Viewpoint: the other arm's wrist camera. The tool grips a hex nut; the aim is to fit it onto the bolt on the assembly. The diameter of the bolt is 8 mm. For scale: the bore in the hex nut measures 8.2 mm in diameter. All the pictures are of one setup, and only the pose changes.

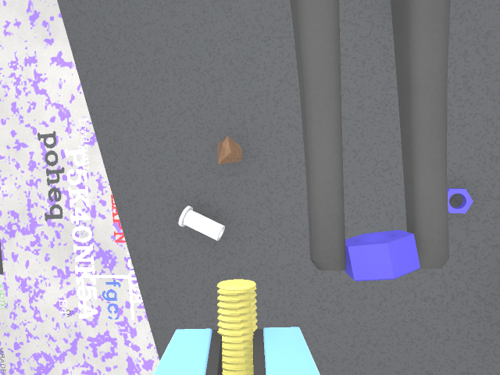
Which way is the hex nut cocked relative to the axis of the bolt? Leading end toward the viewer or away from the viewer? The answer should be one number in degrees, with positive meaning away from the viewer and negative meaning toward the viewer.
+3

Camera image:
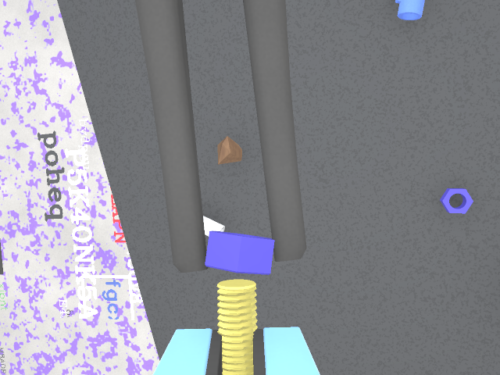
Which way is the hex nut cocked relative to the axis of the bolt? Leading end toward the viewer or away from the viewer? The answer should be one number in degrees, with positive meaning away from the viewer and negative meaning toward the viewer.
-3

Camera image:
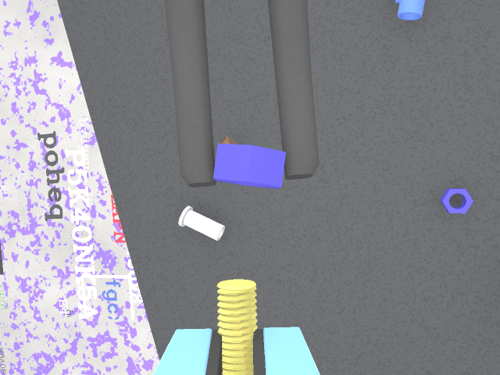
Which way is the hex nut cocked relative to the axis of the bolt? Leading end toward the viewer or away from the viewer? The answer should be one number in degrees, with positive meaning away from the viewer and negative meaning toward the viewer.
0

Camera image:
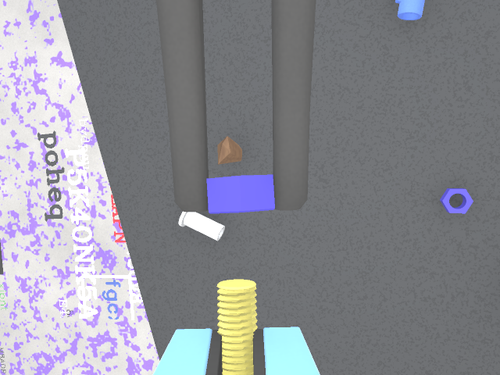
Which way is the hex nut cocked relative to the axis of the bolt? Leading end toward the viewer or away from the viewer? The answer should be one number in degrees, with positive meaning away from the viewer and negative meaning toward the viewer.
0

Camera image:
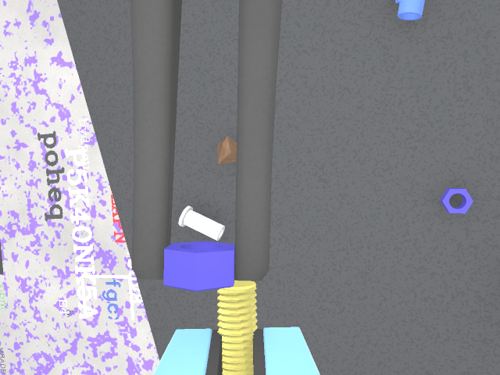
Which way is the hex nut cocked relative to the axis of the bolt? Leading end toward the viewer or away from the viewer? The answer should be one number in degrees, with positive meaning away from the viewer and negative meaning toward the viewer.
+2

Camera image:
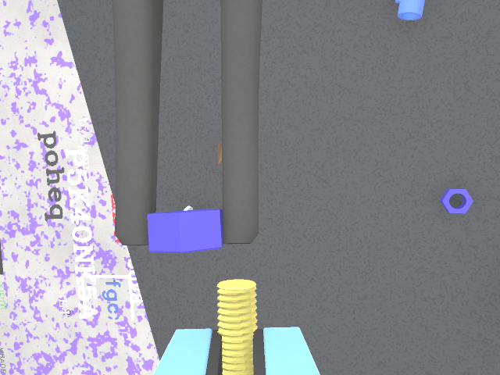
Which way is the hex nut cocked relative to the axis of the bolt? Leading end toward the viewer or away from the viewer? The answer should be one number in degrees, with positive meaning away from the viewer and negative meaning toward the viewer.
0

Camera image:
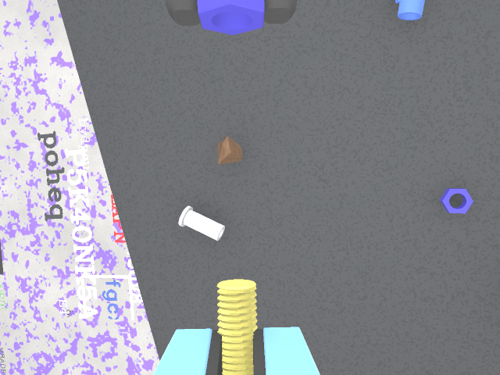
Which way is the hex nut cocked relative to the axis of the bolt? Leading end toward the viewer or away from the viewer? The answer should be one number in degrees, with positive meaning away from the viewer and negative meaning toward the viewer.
0

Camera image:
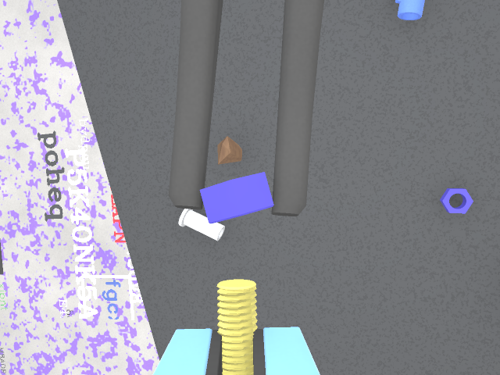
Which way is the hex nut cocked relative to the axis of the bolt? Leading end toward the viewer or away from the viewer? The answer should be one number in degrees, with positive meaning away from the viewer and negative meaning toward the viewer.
-1
